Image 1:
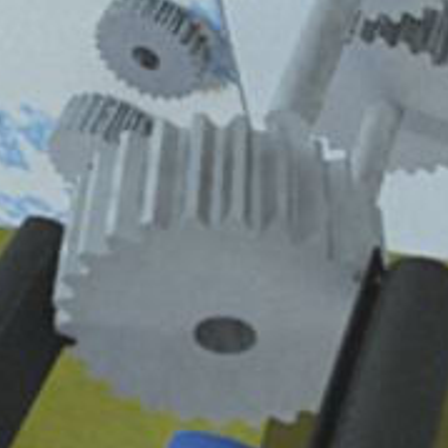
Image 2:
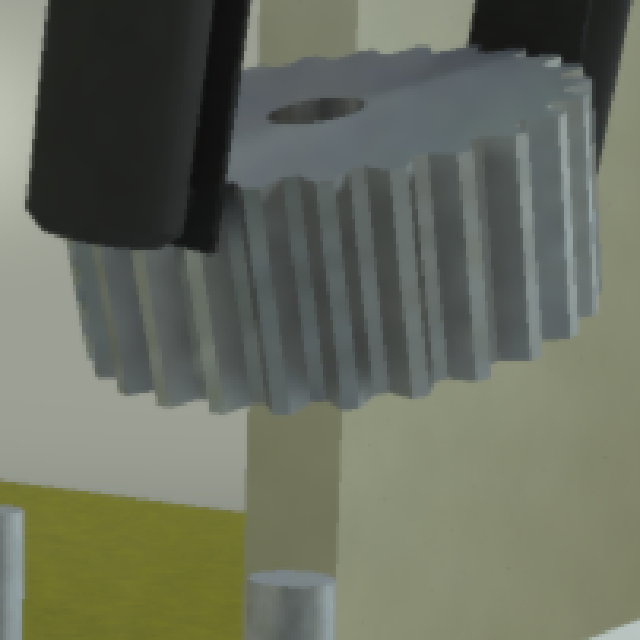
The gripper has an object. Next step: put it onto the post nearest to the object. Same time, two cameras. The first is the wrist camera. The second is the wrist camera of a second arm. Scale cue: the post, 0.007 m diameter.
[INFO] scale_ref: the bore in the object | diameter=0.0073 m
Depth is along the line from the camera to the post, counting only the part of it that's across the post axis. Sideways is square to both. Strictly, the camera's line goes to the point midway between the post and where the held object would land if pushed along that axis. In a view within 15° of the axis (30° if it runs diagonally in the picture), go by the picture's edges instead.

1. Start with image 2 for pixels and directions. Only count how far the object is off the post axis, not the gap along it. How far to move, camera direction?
1 mm away from the camera.
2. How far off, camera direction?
1 mm too close to the camera.
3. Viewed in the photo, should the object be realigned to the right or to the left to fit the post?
Left
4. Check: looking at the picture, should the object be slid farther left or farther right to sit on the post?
Farther left
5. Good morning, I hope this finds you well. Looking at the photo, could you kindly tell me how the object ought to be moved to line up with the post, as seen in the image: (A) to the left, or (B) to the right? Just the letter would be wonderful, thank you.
A
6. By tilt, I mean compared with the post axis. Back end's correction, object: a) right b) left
a
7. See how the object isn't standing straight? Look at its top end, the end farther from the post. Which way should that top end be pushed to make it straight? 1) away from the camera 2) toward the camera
1
